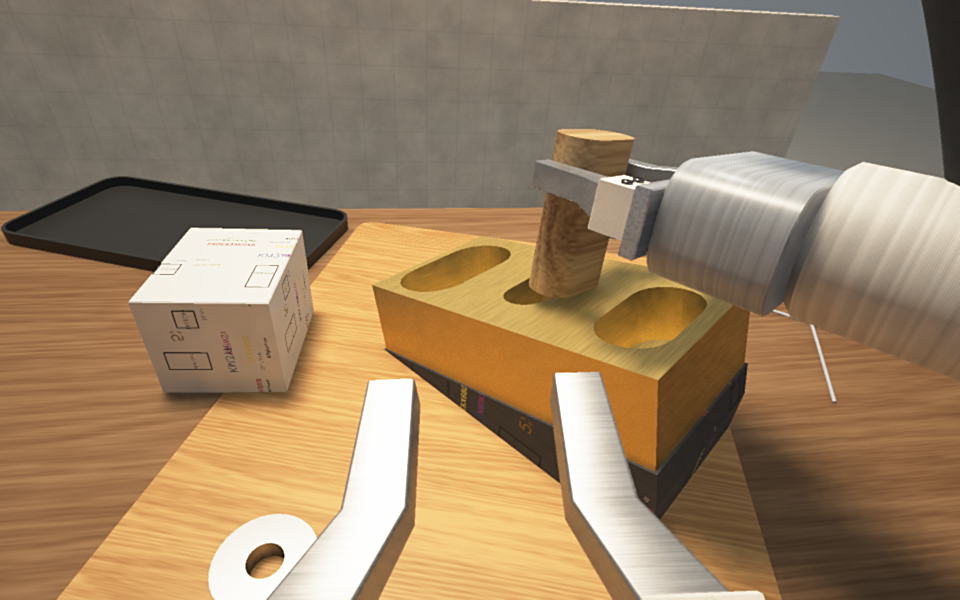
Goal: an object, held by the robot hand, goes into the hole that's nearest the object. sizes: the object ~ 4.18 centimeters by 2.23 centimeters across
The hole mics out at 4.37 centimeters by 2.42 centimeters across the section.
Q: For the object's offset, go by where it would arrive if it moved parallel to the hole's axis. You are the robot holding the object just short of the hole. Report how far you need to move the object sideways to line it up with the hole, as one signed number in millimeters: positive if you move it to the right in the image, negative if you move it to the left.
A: -12.2 mm

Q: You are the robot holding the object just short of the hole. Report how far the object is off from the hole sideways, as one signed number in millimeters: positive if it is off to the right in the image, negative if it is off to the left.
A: +12.2 mm

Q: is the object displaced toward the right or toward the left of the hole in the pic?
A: toward the right

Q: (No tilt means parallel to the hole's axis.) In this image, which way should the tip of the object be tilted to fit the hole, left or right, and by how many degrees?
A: Right, 14.4 degrees

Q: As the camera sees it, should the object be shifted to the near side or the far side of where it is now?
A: the far side
